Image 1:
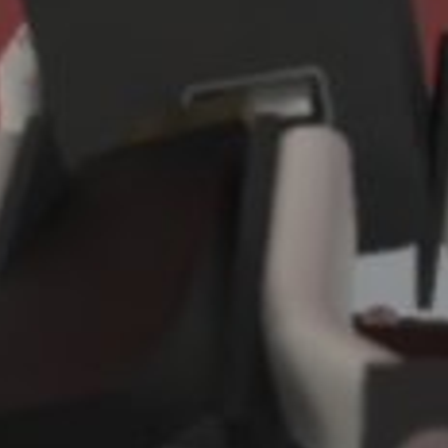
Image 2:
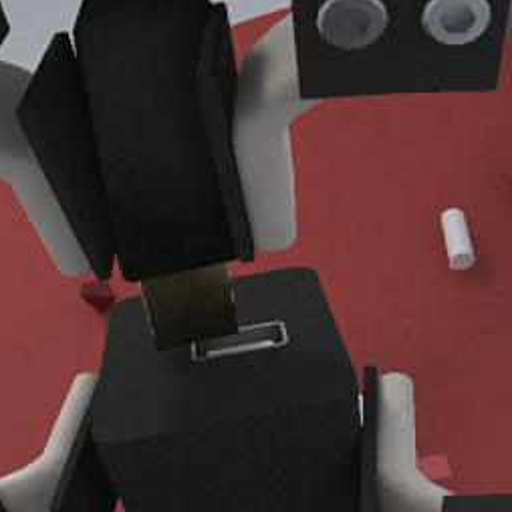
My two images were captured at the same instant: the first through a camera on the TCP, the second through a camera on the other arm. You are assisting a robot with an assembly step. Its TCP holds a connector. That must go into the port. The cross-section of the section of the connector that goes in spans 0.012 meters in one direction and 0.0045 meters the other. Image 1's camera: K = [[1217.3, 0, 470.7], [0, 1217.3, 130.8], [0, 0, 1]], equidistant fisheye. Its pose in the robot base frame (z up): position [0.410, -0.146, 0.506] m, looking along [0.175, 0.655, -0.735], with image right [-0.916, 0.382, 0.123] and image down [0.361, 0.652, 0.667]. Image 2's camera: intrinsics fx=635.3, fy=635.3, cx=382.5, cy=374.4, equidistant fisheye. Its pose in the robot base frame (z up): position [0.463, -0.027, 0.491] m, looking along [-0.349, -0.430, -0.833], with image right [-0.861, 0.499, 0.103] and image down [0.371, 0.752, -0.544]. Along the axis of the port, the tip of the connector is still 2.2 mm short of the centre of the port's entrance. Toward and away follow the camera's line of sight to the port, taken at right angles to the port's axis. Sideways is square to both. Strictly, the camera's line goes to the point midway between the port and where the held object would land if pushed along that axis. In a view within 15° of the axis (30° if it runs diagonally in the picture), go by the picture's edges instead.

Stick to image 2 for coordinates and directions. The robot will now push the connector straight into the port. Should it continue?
No. Roll the connector 4.8° clockwise, as seen from its tail end. Move the connector 6 mm right. Then push it straight in.
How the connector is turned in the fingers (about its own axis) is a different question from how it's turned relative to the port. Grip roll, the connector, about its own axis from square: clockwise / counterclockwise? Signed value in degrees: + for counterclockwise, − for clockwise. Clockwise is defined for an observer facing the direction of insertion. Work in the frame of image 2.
+13.5
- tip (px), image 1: [197, 124]
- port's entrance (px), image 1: [257, 108]
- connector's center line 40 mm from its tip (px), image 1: [100, 348]
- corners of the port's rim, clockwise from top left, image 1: [188, 92], [317, 72], [328, 123], [200, 143]
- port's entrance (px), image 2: [238, 340]
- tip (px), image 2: [196, 335]
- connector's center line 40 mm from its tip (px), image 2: [146, 47]
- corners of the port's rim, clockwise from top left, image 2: [194, 338], [279, 323], [284, 342], [195, 359]
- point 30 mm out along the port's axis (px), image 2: [203, 137]
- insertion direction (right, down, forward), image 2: [0.03, 0.79, 0.61]
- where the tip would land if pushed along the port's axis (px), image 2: [199, 347]
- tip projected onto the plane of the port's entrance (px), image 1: [201, 116]
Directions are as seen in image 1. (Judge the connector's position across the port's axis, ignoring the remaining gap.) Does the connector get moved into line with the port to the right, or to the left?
right
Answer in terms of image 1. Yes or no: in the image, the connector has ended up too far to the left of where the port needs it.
Yes
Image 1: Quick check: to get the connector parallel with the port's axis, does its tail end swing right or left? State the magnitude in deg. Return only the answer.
left, 0.6°
